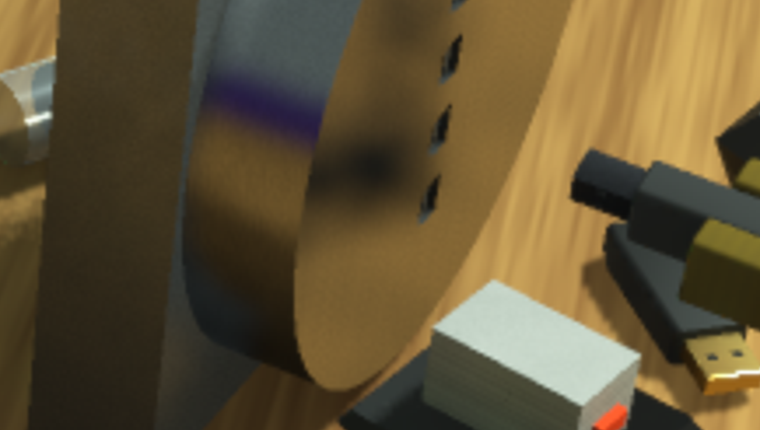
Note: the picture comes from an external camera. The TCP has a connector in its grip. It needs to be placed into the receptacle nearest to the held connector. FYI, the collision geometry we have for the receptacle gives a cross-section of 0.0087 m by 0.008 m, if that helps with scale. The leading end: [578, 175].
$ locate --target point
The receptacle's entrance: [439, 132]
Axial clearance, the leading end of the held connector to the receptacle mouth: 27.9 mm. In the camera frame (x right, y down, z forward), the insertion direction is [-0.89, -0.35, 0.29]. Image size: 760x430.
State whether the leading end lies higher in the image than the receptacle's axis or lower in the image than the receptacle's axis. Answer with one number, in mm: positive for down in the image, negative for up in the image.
-1.4
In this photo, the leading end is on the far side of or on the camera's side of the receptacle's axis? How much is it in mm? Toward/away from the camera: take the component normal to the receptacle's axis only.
Can't tell exactly from this view: somewhere between 9.0 mm to the camera's side and 1.0 mm to the far side. A closer look or another angle would help.
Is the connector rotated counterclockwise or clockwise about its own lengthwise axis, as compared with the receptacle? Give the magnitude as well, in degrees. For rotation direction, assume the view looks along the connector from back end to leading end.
Hard to tell from this view: probably between 6 degrees clockwise and 31 degrees counterclockwise. I'd look again from closer, or from another side.
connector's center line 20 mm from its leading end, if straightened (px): [681, 214]
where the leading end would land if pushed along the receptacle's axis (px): [438, 123]
